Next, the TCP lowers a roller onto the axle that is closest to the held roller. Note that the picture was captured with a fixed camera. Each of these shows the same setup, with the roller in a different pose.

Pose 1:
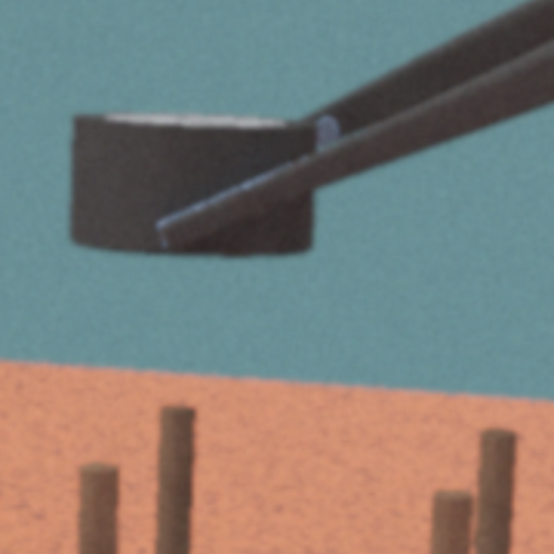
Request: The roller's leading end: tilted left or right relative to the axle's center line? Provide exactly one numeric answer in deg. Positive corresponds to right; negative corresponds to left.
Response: 0
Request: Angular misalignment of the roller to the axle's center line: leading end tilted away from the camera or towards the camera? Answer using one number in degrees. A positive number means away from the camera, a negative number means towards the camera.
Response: -2
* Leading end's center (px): (191, 246)
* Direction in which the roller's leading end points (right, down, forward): [-0.04, 0.99, 0.15]

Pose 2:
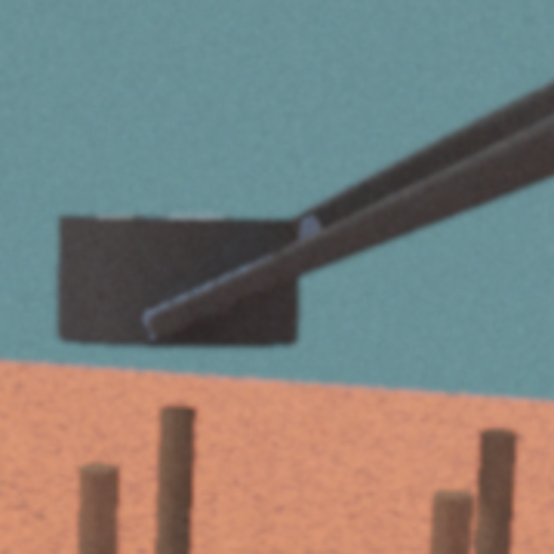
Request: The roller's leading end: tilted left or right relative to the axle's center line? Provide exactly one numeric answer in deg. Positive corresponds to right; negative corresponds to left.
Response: 1
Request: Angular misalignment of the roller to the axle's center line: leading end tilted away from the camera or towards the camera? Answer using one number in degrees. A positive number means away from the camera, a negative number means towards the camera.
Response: -6
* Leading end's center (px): (177, 342)
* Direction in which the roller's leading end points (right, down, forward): [-0.02, 1.00, 0.08]

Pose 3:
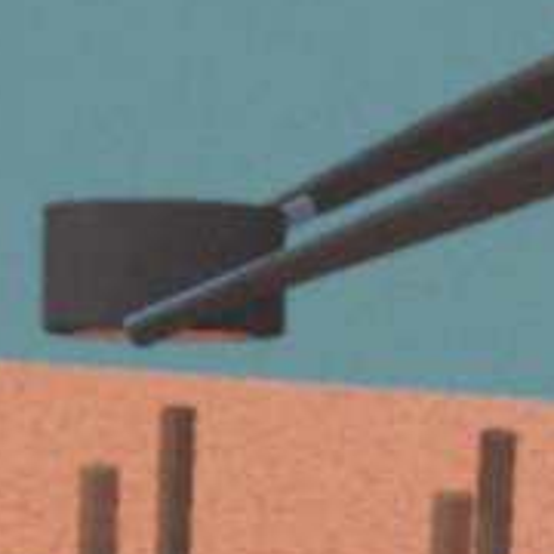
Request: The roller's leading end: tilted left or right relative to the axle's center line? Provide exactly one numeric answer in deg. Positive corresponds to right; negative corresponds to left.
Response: 1
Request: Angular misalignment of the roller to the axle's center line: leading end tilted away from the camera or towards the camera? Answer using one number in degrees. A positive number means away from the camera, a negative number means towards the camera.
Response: -12
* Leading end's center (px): (163, 335)
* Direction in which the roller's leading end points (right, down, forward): [-0.02, 1.00, 0.00]

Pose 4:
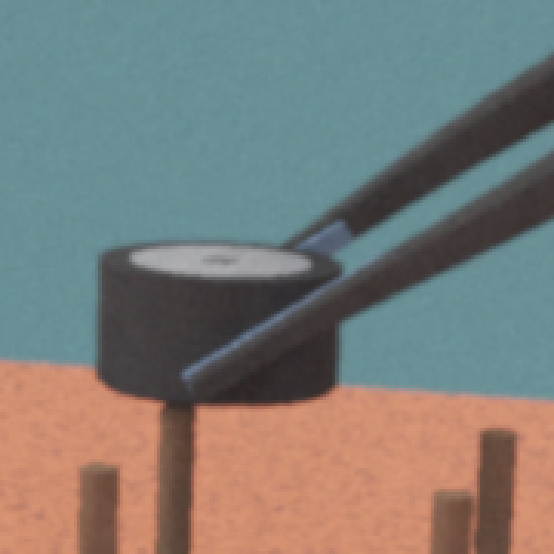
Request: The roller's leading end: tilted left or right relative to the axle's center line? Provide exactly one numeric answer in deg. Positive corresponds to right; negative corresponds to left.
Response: 0
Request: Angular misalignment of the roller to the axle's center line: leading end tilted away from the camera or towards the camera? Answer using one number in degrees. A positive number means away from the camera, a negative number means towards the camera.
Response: 2
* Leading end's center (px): (217, 384)
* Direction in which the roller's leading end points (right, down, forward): [-0.04, 0.97, 0.23]

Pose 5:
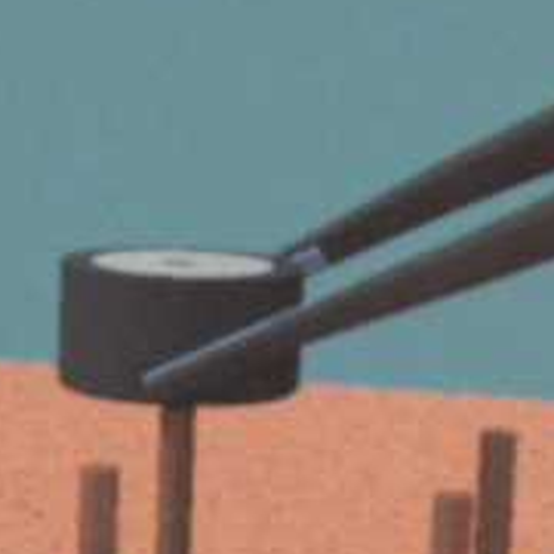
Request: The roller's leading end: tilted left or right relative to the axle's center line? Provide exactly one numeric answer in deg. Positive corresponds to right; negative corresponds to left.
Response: 0
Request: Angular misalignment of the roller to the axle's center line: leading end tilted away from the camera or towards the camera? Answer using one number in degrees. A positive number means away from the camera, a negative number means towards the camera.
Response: 0
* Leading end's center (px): (178, 387)
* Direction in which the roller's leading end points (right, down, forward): [-0.04, 0.98, 0.20]

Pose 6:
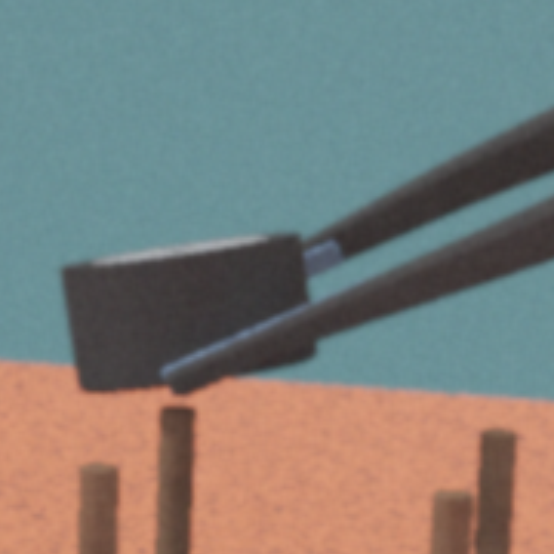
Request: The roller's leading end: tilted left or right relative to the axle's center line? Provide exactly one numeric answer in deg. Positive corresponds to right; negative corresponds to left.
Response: 11
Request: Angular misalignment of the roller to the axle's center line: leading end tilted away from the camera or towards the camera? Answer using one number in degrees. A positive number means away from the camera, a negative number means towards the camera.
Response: -5
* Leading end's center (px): (198, 374)
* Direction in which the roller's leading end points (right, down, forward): [0.14, 0.98, 0.12]
